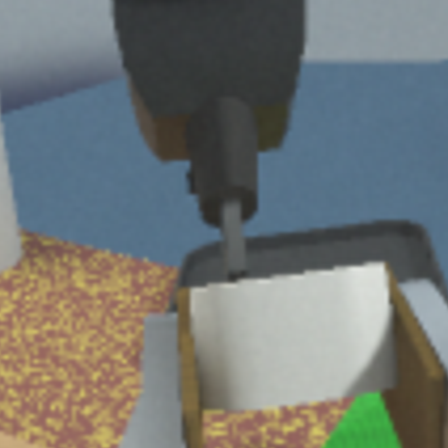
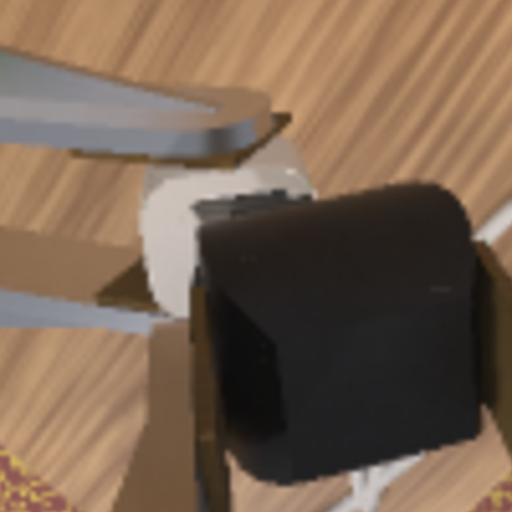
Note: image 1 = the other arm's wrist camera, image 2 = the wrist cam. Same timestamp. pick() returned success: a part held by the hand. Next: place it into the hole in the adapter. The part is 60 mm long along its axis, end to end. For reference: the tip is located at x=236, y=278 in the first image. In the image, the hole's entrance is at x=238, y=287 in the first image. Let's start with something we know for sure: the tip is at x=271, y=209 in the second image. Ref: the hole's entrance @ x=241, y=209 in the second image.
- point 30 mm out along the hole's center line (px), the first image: x=216, y=95
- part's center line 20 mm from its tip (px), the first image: x=223, y=157
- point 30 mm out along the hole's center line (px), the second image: x=255, y=291
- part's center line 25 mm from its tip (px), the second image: x=309, y=273
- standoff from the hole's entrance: 1.5 mm
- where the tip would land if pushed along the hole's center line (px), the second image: x=270, y=206
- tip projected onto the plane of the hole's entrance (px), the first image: x=237, y=288

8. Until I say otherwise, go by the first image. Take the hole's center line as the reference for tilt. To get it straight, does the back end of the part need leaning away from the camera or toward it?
Toward the camera

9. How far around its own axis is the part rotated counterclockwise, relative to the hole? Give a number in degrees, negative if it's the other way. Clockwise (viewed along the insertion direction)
0

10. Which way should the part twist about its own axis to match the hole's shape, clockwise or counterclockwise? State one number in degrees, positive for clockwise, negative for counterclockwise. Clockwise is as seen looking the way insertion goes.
0

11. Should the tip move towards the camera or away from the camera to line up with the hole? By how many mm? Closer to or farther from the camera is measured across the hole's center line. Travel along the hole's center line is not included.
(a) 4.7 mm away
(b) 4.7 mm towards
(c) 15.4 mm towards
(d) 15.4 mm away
b

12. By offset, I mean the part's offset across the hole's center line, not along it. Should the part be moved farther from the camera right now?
No
